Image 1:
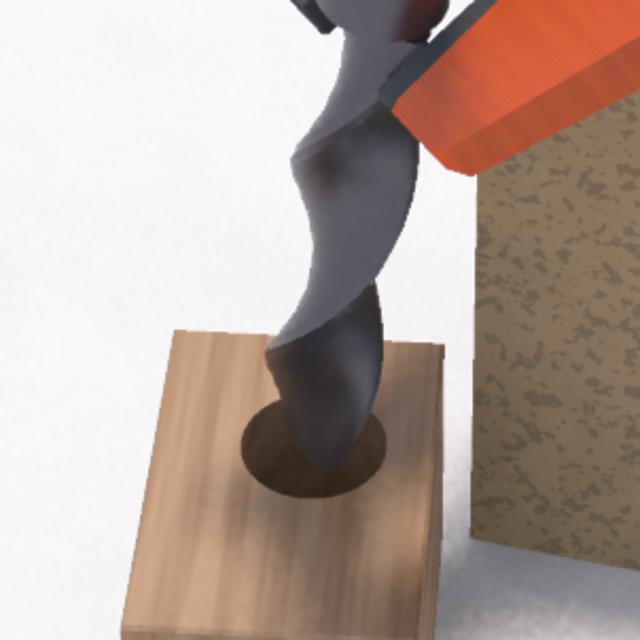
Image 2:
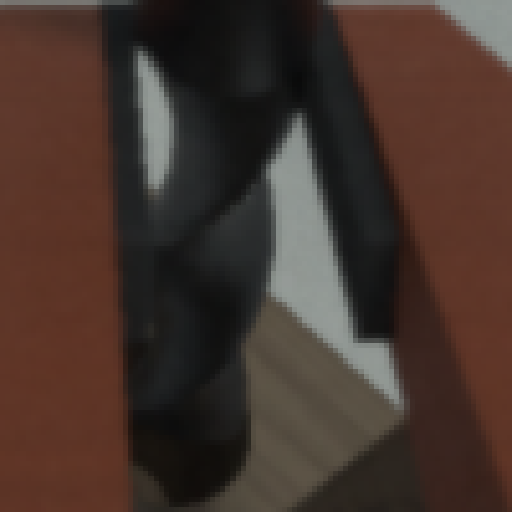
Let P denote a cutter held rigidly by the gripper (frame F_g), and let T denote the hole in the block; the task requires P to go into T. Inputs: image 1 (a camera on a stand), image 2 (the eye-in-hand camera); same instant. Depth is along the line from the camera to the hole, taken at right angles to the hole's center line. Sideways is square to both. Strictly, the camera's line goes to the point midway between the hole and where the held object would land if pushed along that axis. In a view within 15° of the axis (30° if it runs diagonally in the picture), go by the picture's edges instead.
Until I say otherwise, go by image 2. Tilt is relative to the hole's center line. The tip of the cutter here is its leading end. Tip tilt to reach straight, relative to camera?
6.0° toward the camera.
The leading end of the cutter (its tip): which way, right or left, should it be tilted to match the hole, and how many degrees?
Left, 8.8°
